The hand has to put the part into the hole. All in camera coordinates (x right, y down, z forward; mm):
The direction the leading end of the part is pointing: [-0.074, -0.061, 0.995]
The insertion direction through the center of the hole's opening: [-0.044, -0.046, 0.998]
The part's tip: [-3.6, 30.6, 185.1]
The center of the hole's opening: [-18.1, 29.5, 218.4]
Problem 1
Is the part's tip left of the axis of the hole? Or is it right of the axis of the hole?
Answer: right
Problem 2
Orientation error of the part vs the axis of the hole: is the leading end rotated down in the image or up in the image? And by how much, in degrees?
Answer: 0.9° up
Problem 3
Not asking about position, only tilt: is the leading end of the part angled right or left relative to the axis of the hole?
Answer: left
